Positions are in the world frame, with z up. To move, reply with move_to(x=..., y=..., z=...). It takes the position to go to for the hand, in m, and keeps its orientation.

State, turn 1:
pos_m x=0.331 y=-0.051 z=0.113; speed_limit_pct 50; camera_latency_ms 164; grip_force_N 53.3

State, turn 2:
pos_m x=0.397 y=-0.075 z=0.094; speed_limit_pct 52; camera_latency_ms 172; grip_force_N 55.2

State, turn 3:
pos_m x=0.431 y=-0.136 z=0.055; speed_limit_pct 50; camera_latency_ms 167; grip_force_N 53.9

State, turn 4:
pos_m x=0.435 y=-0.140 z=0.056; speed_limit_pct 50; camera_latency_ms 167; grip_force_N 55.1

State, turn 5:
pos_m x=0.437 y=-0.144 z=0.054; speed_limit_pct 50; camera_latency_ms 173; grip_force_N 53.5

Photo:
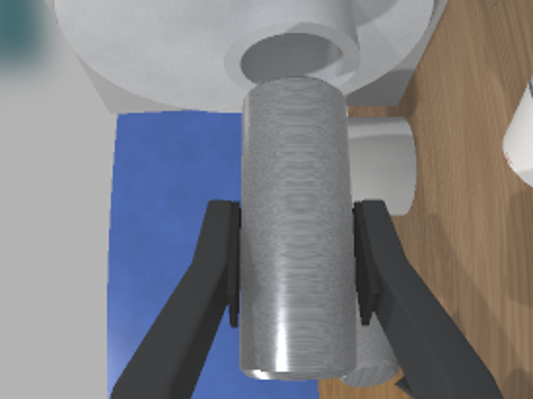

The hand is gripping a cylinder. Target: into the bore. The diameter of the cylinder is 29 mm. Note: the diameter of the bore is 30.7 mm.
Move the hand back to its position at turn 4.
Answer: move_to(x=0.435, y=-0.140, z=0.056)
